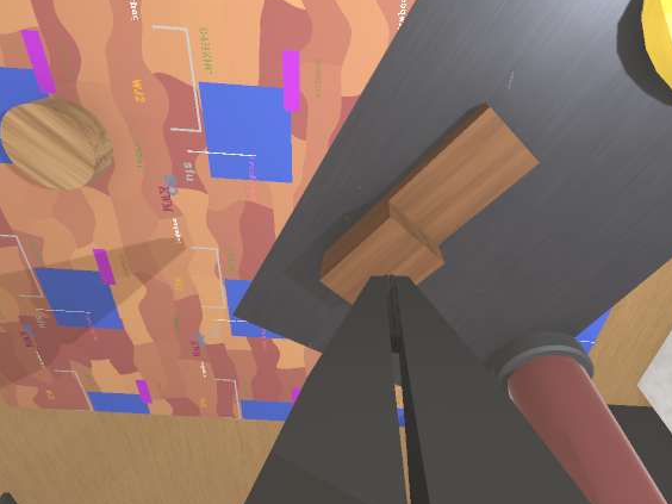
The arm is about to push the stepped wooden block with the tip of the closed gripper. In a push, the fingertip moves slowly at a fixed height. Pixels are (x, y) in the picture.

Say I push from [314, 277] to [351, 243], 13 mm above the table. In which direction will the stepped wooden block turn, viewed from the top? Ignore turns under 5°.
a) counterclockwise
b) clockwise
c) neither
b
